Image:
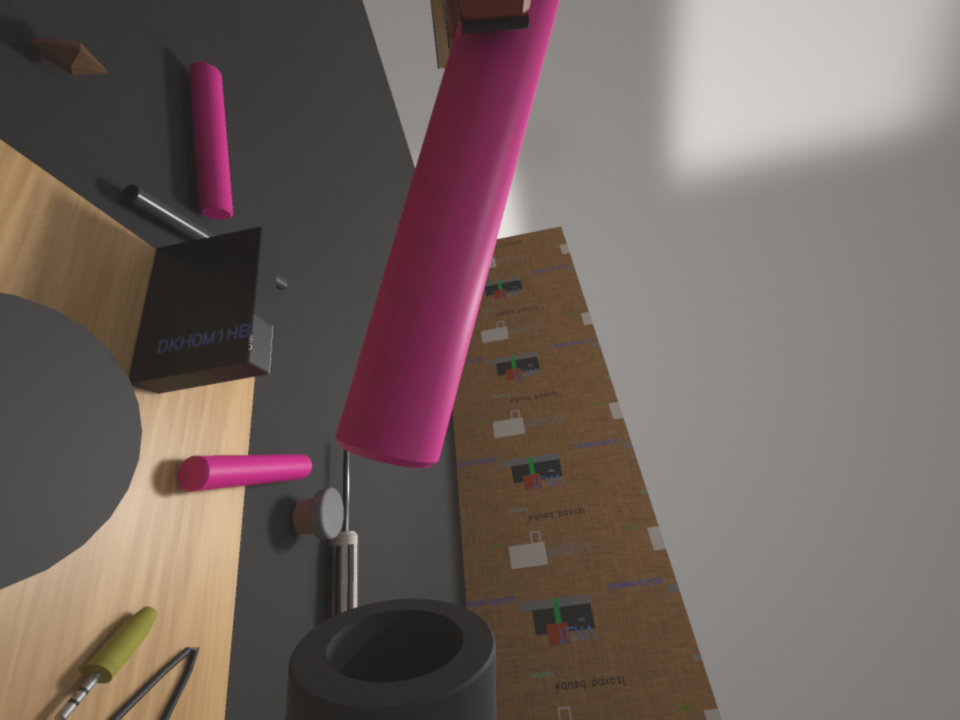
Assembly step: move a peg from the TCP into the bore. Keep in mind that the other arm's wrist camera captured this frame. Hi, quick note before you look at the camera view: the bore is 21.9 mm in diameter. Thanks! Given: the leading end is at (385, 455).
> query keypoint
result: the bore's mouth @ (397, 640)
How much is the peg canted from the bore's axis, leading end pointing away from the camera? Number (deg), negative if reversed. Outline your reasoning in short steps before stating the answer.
If it were straight, the peg would be seen about 85° from end-on
It's seen about 81° from end-on
Its back end leans 85 - 81 = 4° towards the camera, so its leading end points away from the camera
Final answer: 4

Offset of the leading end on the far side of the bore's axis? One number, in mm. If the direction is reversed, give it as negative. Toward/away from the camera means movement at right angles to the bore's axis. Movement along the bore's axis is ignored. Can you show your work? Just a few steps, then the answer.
Leading end at (385, 455), bore at (397, 640)
Gap along the axis ≈ 30.1 mm
Pushed straight in, it lands at (379, 656)
Its miss has a component of 14.8 px towards the camera
Scale that way ≈ 3.42 px/mm
Offset = 14.8 / 3.42 = 4.3 mm
Final answer: -4.3

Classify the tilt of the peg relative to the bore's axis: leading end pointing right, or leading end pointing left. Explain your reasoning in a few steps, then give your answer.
Leading end at (385, 455)
50 mm back along its center line: (463, 179)
If it were straight, that would be at (395, 174)
The difference has a component of 67.1 px right
At about 5.59 px/mm, that's 67.1 / 5.59 = 12.0 mm
Its back end leans asin(12.0 / 50) = 14° that way, so its leading end points left
Final answer: left

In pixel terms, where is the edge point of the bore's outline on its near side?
(397, 681)

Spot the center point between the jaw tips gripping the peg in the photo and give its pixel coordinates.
(494, 83)

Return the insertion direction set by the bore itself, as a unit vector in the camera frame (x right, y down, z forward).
[0.00, 0.99, -0.15]

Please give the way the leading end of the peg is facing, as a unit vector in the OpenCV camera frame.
[-0.25, 0.96, -0.13]
